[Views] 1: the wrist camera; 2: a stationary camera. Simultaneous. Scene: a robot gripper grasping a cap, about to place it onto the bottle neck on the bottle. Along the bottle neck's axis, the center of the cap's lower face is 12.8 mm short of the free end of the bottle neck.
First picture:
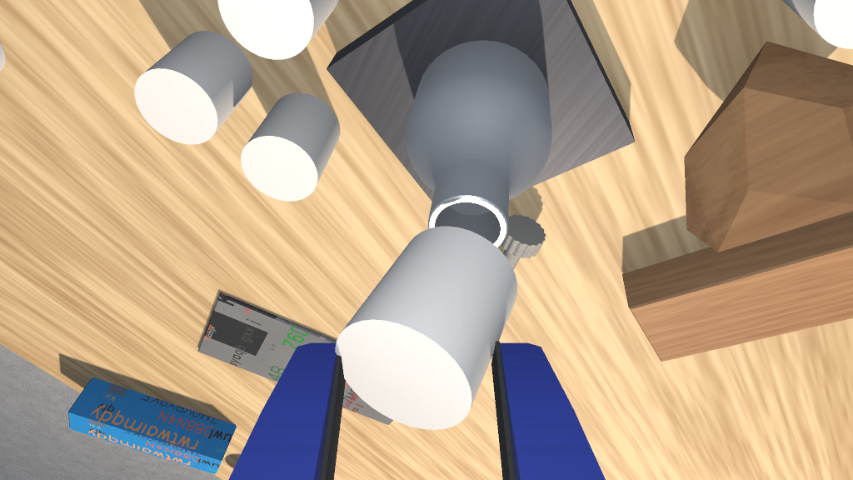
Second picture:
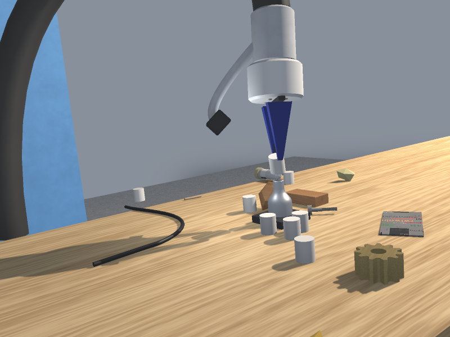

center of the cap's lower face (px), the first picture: [458, 277]
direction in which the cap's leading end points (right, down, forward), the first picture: [0.39, -0.53, 0.75]
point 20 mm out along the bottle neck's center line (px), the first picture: [458, 305]
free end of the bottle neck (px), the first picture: [467, 228]
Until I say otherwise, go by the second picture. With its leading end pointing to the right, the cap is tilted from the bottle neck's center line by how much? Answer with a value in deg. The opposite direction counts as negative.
3
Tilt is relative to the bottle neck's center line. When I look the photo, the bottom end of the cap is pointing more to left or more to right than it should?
right
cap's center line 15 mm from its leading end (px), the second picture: [276, 162]
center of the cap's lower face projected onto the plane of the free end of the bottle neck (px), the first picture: [464, 230]
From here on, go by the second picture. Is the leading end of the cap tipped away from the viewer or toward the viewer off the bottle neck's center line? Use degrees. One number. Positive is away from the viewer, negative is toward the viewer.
16
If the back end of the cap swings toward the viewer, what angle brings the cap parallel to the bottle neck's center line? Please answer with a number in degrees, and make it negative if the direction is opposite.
-16
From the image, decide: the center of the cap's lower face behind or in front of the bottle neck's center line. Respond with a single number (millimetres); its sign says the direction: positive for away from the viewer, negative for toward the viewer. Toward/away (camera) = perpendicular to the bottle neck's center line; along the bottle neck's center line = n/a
-0.4
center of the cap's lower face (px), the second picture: [278, 171]
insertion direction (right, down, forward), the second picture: [0.09, 0.98, 0.15]
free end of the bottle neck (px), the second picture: [278, 180]
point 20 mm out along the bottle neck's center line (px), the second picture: [277, 166]
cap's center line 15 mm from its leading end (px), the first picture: [426, 332]
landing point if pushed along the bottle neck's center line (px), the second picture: [278, 180]
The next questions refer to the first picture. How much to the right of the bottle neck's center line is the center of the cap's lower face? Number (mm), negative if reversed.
-0.5
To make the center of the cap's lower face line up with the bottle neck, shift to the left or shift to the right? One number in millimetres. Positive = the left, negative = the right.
-0.5
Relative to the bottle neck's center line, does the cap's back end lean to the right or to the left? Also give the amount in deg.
15° left
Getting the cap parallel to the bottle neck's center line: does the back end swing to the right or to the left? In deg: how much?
15° right
